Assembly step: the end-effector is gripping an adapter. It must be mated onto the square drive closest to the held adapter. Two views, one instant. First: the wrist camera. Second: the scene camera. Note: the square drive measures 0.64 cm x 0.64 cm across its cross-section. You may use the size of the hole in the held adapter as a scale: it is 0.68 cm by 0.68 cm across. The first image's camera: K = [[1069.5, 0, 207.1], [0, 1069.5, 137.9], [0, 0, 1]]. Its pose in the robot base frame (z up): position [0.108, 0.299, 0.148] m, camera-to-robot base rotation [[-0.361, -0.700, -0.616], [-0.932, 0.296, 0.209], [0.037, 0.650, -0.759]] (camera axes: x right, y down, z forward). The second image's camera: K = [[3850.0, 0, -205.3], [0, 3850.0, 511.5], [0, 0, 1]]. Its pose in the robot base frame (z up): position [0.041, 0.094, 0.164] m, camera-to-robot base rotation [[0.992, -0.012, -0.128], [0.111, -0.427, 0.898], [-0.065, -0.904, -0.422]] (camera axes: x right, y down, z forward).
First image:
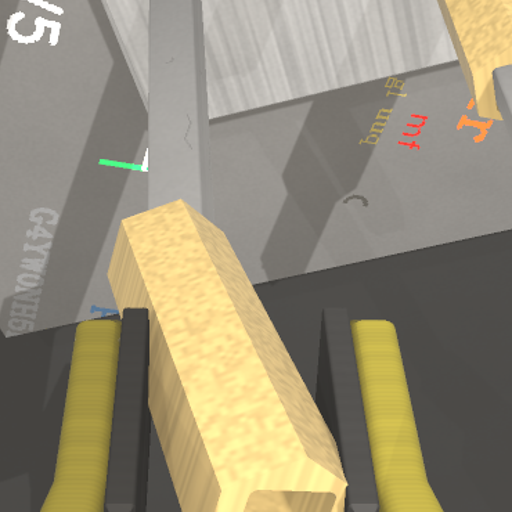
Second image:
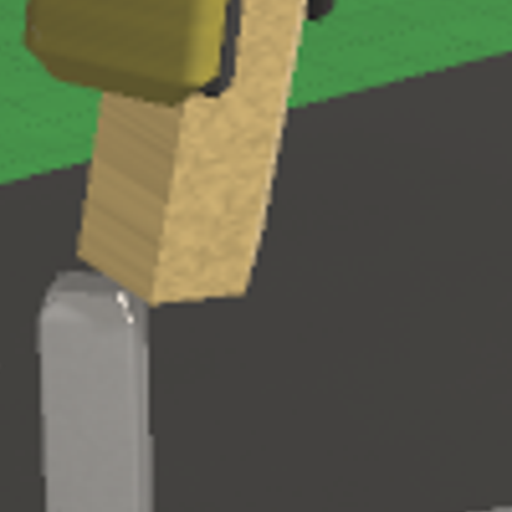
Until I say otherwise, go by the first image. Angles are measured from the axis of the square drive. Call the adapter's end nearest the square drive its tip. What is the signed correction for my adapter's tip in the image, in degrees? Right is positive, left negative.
12°

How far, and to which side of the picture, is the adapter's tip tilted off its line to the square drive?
12° to the left

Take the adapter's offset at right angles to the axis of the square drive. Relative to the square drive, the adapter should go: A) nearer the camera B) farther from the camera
B

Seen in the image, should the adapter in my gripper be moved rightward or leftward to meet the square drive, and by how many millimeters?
Rightward, 1.9 mm

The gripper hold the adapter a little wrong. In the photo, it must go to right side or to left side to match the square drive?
Right side

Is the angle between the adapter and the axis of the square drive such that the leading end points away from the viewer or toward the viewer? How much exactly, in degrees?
Away, 15°

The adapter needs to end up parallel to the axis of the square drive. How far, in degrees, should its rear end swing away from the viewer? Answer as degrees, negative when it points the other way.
15

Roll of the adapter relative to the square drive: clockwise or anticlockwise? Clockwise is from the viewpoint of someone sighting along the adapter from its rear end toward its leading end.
Clockwise

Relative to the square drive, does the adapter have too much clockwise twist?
Yes.
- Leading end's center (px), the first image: (165, 251)
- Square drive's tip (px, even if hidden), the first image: (183, 266)
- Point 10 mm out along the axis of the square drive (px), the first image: (184, 339)
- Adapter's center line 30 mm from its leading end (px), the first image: (246, 444)
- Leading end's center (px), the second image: (169, 248)
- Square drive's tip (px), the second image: (91, 282)
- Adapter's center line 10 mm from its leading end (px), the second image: (190, 126)
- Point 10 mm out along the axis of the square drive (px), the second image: (86, 138)
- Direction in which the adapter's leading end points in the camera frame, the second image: [-0.07, 0.73, 0.68]
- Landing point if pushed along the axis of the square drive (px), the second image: (170, 281)
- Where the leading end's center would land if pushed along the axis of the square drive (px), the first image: (164, 235)

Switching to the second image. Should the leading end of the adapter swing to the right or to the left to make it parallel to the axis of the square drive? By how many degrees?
Right, 9°

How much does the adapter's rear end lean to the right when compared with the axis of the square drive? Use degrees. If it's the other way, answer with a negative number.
9
